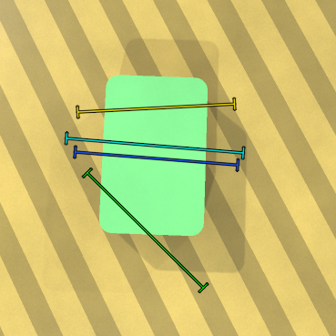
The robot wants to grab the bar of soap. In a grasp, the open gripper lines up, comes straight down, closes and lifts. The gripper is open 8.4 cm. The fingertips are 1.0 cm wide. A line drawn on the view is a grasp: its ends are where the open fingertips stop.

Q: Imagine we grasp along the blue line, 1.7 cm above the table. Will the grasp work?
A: Yes.
